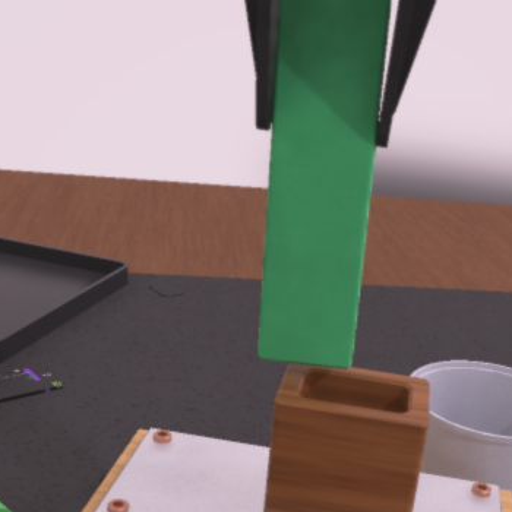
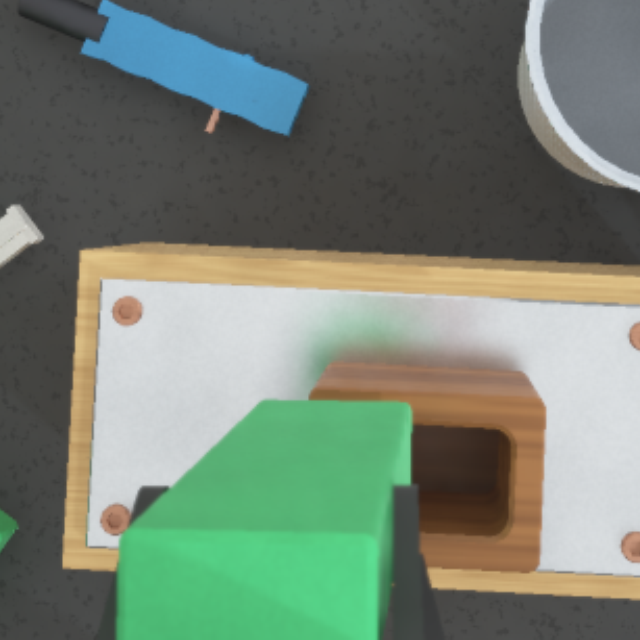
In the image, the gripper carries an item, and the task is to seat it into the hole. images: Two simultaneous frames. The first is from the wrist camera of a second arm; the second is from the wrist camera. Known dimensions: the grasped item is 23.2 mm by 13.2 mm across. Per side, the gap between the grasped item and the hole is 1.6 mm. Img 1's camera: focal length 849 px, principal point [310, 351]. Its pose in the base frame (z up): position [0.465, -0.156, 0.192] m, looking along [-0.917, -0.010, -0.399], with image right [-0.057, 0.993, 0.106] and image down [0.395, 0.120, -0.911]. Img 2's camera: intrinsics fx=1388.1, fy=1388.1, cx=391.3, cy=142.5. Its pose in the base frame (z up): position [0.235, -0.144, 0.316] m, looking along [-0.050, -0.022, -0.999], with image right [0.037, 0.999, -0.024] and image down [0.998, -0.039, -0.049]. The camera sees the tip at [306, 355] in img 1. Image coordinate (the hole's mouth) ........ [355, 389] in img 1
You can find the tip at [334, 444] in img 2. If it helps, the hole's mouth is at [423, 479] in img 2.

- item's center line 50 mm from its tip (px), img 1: [323, 155]
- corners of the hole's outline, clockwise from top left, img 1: [307, 367], [410, 384], [407, 413], [297, 395]
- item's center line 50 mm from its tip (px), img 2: [294, 517]
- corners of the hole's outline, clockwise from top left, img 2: [340, 421], [512, 430], [507, 538], [334, 529]
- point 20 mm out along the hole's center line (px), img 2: [423, 507]
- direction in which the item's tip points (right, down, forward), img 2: [0.05, 0.05, 1.00]
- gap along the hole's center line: 0.0047 m
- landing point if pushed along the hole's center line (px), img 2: [336, 439]
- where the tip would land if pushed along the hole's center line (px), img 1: [304, 372]
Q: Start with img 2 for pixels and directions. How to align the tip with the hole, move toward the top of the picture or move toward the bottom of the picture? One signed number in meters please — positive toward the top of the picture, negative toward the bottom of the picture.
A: -0.0061
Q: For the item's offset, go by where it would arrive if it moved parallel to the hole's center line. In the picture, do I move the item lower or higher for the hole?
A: Move it lower in the picture.
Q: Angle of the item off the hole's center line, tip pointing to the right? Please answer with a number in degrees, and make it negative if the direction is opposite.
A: 1
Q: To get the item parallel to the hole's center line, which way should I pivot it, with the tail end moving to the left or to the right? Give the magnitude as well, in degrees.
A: right, 1°
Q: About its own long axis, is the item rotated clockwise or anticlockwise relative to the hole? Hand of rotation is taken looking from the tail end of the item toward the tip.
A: anticlockwise
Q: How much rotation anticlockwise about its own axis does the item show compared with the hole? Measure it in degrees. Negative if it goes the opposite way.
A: 2
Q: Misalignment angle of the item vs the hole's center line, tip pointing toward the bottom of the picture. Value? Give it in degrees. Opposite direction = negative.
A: 0
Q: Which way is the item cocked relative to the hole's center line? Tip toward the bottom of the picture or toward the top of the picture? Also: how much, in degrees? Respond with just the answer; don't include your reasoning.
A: 0°
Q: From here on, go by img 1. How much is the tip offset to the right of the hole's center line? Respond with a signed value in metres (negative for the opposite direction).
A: -0.0133
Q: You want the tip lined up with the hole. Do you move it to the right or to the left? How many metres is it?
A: right, 0.0133 m
